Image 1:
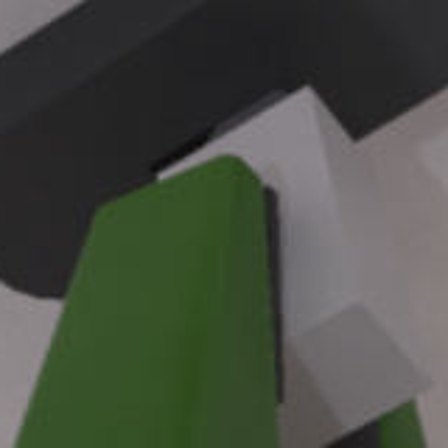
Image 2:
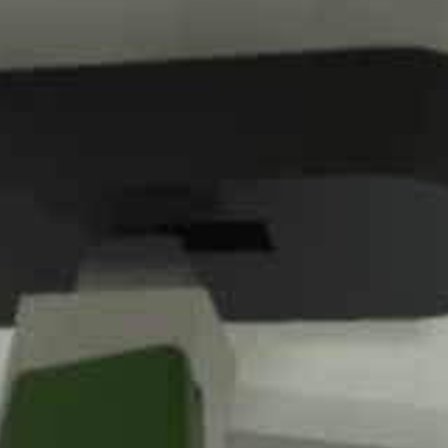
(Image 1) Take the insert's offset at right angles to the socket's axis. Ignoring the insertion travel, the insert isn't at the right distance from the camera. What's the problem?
It's too close to the camera.

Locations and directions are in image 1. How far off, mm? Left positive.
-6.0 mm

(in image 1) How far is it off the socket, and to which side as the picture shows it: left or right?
6.0 mm to the right
